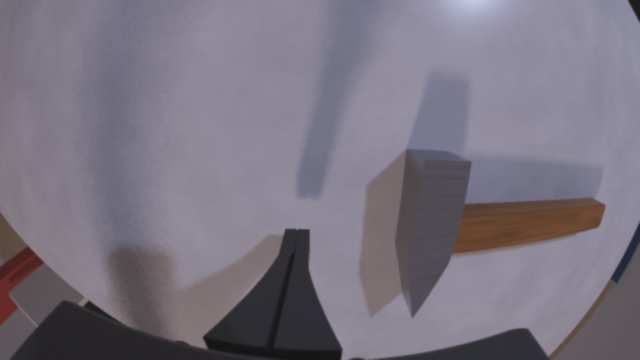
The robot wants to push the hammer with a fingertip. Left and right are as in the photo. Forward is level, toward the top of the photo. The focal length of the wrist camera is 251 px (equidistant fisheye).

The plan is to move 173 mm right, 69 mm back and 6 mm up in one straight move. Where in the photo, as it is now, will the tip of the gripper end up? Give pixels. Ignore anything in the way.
(529, 301)

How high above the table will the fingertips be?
18 mm

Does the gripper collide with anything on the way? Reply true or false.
true
